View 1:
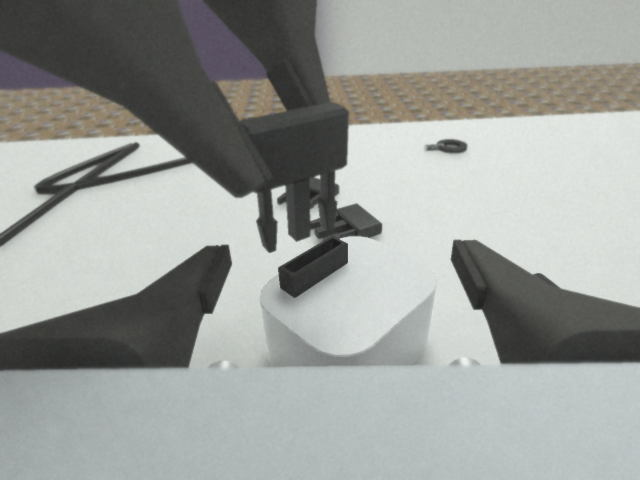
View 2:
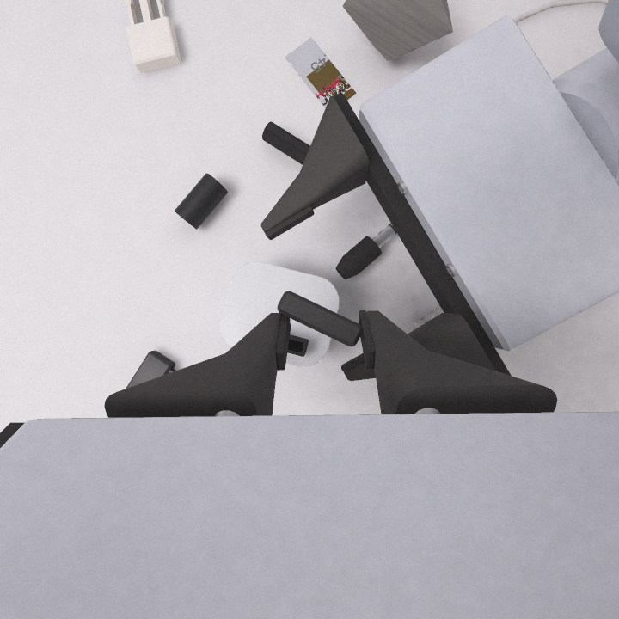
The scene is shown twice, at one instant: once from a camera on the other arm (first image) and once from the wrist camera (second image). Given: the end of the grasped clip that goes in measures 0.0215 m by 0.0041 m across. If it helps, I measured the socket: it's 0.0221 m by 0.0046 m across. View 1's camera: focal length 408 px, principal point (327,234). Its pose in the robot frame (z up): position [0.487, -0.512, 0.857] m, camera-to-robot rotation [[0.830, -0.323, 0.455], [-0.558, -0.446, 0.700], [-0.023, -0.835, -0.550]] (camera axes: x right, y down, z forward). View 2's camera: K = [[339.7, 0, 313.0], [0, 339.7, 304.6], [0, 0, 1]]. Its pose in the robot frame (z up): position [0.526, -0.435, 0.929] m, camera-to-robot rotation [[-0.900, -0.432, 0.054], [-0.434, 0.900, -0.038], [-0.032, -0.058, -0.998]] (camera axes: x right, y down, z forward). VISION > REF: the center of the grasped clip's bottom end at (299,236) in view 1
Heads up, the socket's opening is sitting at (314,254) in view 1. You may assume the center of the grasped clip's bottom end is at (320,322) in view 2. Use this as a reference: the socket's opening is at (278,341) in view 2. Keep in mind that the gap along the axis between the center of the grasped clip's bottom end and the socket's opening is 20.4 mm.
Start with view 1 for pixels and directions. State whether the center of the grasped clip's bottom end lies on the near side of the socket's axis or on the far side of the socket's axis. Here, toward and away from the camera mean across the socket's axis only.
near side

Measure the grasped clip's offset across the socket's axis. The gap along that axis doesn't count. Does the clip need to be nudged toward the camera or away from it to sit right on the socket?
Away from it
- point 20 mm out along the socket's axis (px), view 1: (311,200)
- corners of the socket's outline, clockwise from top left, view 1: (283,266), (332,237), (342,243), (293,273)

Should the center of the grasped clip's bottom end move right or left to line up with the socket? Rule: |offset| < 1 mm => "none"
right

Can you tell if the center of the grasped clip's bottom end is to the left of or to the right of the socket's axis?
left
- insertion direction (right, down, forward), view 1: [0.02, 0.83, 0.55]
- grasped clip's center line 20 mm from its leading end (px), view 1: (296,165)
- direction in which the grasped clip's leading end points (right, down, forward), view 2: [0.03, 0.09, 1.00]

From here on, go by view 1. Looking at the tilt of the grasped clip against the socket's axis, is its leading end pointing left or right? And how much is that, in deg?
left, 2°
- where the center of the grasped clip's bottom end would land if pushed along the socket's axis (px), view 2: (321,323)

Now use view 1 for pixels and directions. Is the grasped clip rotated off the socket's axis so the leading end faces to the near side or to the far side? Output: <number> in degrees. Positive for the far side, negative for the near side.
1
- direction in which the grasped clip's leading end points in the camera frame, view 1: [-0.01, 0.82, 0.57]

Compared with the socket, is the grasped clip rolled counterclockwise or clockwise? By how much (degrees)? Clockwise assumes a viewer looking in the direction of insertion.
clockwise, 11°

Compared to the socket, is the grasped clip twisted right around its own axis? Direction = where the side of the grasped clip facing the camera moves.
no

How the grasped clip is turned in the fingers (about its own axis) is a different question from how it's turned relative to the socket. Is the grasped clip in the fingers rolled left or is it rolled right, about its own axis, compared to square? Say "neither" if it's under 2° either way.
left
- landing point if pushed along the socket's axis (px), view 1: (303,296)
